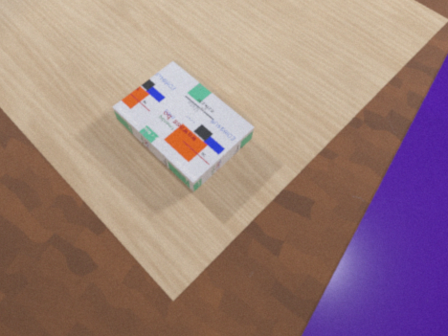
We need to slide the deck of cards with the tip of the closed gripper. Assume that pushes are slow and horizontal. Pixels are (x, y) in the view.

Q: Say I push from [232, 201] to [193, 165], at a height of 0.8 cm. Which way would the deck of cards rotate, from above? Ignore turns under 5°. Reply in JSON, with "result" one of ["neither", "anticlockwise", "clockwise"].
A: {"result": "clockwise"}
